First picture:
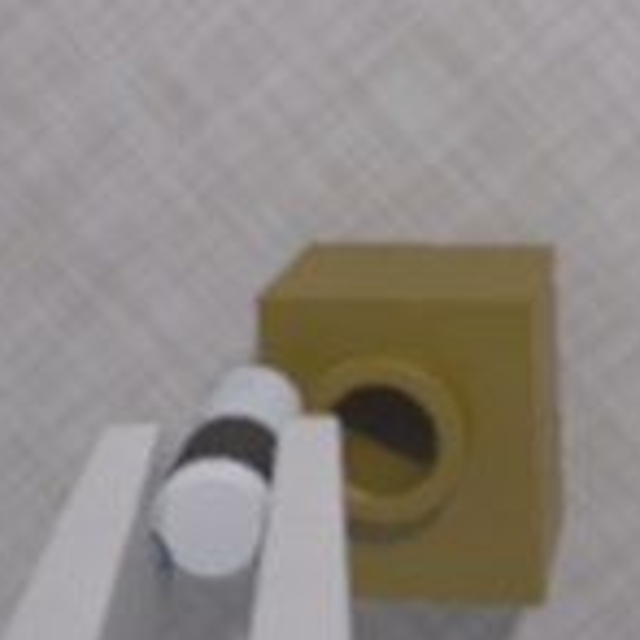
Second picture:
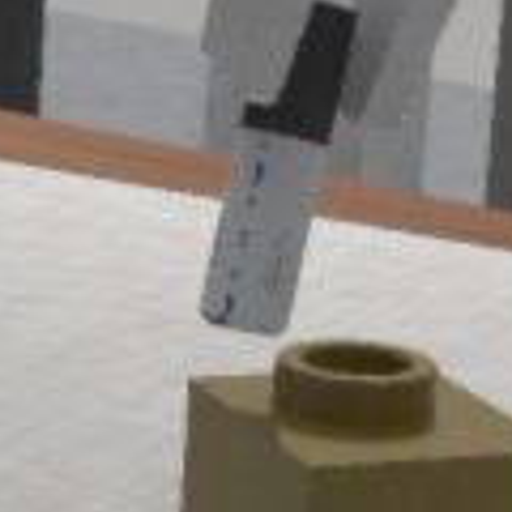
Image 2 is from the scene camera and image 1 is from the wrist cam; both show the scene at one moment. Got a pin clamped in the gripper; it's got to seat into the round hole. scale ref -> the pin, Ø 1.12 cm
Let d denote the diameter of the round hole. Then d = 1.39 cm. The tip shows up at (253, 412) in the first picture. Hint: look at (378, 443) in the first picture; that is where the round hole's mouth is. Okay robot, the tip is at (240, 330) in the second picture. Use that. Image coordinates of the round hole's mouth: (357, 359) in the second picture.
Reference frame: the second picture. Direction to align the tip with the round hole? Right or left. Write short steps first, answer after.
Tip at (240, 330), round hole at (357, 359)
Gap along the axis ≈ 3.0 mm
Pushed straight in, it lands at (238, 354)
Its miss has a component of 118.6 px left
Scale that way ≈ 8.12 px/mm
Offset = 118.6 / 8.12 = 14.6 mm
Final answer: Right
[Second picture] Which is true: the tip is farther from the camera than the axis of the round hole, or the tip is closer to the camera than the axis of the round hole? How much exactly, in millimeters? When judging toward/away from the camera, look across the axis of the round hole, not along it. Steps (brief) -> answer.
The second picture: tip at (240, 330), round hole at (357, 359)
The first picture: tip at (253, 412), round hole at (378, 443)
Let g be the gap along the axis, d the offset away from the second picture's camera, and s the offset to the right in the second picture
s ≈ -14.6 mm
In the second picture it looks 2.5 mm out along the axis: 0.97 g + 0.26 d + 0.01 s = 2.5
In the first picture it looks 3.9 mm out along the axis: 0.45 g - 0.89 d - 0.09 s = 3.9
Solving: g = 3.1 mm, d = -1.3 mm
Final answer: Closer, 1.3 mm
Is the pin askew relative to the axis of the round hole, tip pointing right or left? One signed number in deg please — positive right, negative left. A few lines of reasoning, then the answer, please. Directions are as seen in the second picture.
Tip at (240, 330)
30 mm back along its center line: (293, 93)
If it were straight, that would be at (257, 90)
The difference has a component of 35.9 px right
At about 8.25 px/mm, that's 35.9 / 8.25 = 4.4 mm
Its back end leans asin(4.4 / 30) = 8° that way, so its tip points left
Final answer: -8
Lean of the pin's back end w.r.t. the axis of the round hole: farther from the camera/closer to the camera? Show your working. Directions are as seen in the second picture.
If it were straight, the pin would be seen about 76° from end-on
It's seen about 89° from end-on
Its back end leans 89 - 76 = 13° farther from the camera, so its tip points closer to the camera
Final answer: Farther
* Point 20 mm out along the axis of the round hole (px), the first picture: (336, 521)
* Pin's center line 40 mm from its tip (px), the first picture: (216, 518)
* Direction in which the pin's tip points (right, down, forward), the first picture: [-0.06, 0.01, 1.00]
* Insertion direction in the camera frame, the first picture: [0.16, -0.14, 0.98]
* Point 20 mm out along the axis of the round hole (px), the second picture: (369, 202)
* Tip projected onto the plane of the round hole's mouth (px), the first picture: (261, 402)
